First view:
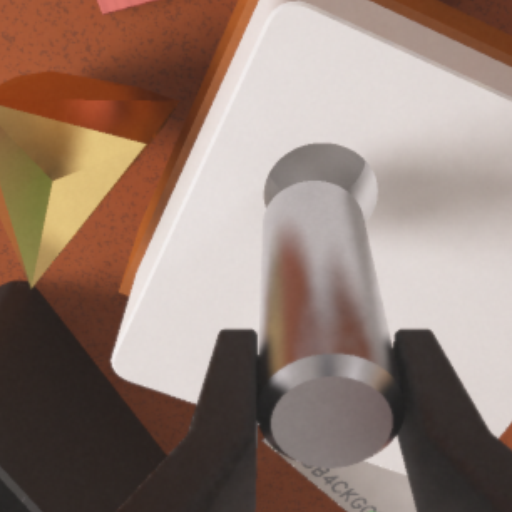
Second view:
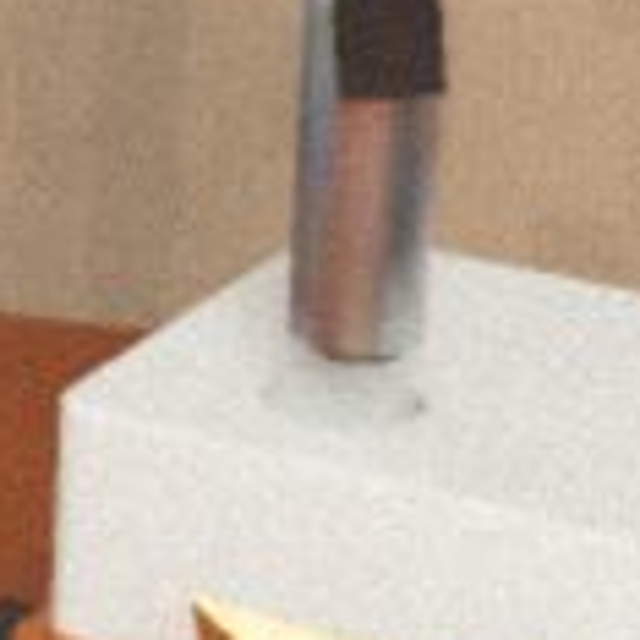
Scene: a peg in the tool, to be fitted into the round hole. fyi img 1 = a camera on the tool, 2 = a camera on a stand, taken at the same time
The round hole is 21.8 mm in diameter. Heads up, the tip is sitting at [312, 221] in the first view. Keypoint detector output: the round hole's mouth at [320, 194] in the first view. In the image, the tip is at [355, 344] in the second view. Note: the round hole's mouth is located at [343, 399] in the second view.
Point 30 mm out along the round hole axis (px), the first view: [332, 285]
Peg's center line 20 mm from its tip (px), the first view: [318, 284]
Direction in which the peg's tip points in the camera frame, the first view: [0.01, -0.43, 0.90]
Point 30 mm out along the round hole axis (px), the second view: [357, 182]
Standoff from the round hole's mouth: 8 mm
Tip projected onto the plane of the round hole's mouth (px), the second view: [350, 404]
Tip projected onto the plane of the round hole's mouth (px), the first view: [310, 199]

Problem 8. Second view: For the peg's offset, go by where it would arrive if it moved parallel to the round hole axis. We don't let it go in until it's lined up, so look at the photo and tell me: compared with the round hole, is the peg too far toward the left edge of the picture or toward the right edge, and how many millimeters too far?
Toward the right edge, 1 mm

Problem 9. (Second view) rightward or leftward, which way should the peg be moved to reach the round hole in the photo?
leftward

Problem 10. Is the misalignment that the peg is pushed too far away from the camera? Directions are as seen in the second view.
No

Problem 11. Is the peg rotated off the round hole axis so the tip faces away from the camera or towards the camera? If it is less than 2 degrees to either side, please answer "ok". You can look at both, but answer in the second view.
ok
